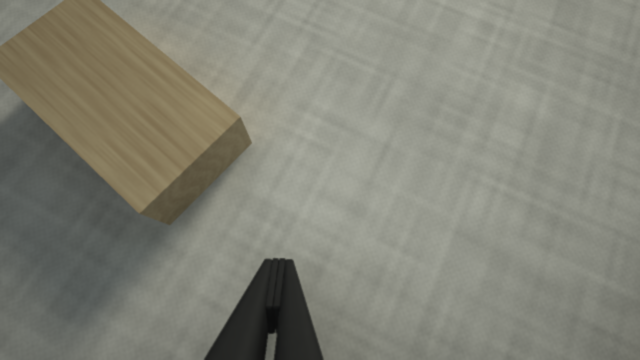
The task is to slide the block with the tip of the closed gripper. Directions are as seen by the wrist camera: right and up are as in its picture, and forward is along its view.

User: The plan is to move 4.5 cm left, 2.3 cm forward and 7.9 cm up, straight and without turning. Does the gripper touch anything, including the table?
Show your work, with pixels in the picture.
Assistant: Path of the gripper's tip: (280, 271) to (165, 42)
Height above the table: 1.0 cm to 1.0 cm
After 3.7 cm, a finger hits the block at (212, 154).
Answer: Yes

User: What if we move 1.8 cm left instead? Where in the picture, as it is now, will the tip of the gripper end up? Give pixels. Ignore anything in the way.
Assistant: (219, 271)
